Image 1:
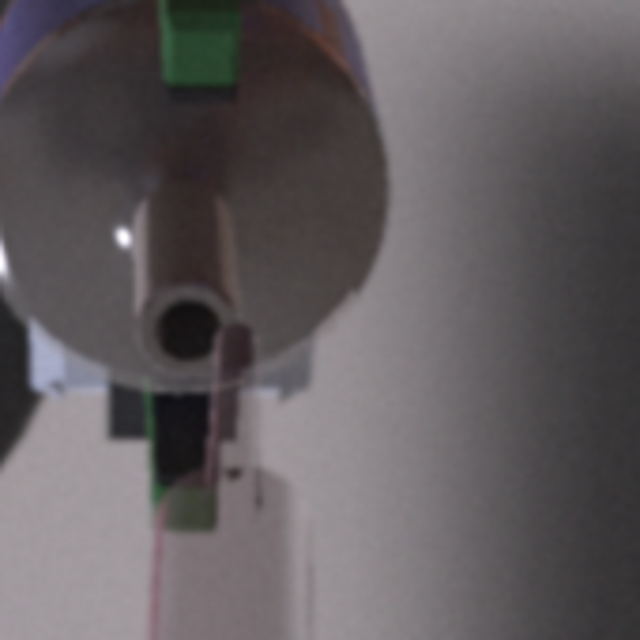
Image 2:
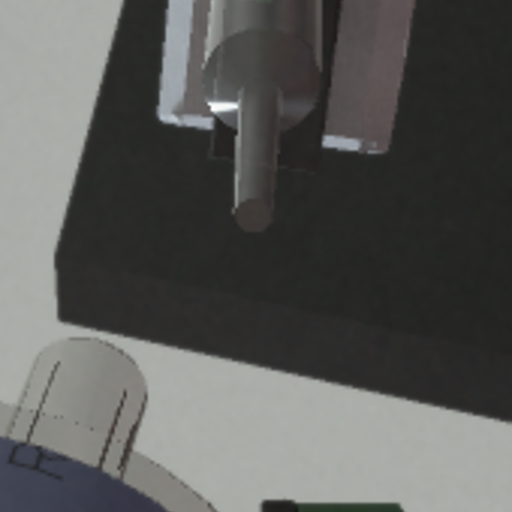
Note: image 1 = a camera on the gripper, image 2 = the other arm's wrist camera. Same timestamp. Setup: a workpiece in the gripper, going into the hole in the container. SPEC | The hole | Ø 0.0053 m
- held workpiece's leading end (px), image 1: x=237, y=341
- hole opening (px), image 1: x=188, y=330
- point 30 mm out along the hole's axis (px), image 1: x=196, y=503
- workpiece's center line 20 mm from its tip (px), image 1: x=233, y=494
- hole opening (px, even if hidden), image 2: x=88, y=384
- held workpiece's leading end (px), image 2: x=253, y=215
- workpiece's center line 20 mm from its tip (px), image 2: x=260, y=102
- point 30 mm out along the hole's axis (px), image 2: x=164, y=175
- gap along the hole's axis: 20.9 mm
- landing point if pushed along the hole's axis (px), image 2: x=210, y=369
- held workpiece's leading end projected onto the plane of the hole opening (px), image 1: x=227, y=232

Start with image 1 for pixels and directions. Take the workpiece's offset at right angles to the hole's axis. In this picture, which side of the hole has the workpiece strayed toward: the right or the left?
It has strayed toward the right.

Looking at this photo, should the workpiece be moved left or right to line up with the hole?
It should be moved left.

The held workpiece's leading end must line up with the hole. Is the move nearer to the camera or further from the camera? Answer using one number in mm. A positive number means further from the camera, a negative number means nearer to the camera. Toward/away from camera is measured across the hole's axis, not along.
7.8

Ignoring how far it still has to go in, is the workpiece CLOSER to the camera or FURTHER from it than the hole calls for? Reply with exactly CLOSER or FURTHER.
CLOSER

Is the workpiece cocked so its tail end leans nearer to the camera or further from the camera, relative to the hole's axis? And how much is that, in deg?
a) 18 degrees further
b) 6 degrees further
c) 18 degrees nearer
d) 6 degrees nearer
b

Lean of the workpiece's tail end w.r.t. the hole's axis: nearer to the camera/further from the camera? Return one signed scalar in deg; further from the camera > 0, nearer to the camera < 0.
6
